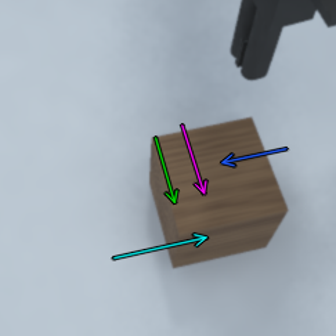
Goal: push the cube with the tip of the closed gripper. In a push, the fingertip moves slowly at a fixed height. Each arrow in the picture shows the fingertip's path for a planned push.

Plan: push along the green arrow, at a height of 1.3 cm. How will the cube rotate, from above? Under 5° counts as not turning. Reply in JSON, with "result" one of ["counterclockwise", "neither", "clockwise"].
{"result": "counterclockwise"}
